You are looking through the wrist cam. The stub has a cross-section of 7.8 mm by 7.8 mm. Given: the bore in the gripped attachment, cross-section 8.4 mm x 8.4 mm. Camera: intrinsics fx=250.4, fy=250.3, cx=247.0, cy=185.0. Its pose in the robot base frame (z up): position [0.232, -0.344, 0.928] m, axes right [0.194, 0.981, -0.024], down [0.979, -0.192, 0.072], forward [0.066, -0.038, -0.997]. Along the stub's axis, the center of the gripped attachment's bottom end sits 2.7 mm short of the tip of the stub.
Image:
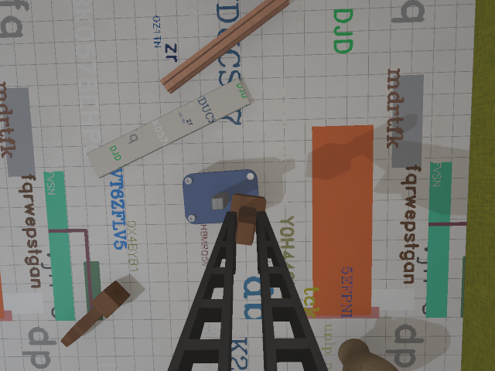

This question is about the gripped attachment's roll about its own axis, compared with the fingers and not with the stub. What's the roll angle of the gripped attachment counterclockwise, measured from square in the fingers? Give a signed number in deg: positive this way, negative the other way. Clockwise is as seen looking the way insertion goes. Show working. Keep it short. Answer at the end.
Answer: Across its leading end, its midline runs from (232, 208) to (263, 212)
Square in the fingers, that would run from (232, 210) to (263, 210)
So it's rolled about 8° clockwise
So: -8
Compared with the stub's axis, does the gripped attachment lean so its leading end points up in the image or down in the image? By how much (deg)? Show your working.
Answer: Leading end at (247, 210)
50 mm back along its center line: (246, 224)
If it were straight, that would be at (245, 229)
The difference has a component of 5.0 px up in the image
At about 2.26 px/mm, that's 5.0 / 2.26 = 2.2 mm
Its back end leans asin(2.2 / 50) = 3° that way, so its leading end points down in the image
So: down, 3°
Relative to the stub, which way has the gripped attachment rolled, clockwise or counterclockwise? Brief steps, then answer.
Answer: Across its leading end, its midline runs from (232, 208) to (263, 212)
Matched to the stub, that would run from (232, 211) to (263, 209)
So it's rolled about 12° clockwise
So: clockwise
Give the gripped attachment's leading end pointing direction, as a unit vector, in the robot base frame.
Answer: [0.04, -0.02, -1.00]
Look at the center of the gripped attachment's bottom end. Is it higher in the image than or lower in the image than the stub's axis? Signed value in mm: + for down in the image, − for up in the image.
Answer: 3.6
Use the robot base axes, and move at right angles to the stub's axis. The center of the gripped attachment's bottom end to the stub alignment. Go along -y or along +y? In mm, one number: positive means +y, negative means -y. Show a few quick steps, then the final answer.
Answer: Move right ≈ -19.7 mm, along [0.19, 0.98, 0.00]
Move down in the image ≈ -3.6 mm, along [0.98, -0.19, 0.00]
y: -19.7 × 0.98 + -3.6 × -0.19 = -18.6 mm
So: -18.6
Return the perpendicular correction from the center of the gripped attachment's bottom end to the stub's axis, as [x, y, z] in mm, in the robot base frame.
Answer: [-7.4, -18.6, 0.0]
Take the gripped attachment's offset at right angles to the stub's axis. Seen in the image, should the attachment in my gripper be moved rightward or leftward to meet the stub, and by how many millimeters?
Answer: Leftward, 19.7 mm
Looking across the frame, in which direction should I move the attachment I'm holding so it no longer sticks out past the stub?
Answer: To the left.
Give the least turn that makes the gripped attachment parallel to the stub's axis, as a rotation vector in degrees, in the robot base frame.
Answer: [1, 2, 0]
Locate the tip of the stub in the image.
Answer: (217, 203)
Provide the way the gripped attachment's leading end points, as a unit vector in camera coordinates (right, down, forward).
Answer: [0.02, -0.03, 1.00]
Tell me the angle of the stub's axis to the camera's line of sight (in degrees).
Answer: 12°
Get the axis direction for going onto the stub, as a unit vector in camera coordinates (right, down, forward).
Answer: [0.02, -0.07, 1.00]
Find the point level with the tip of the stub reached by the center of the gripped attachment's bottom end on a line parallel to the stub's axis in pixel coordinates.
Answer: (247, 209)
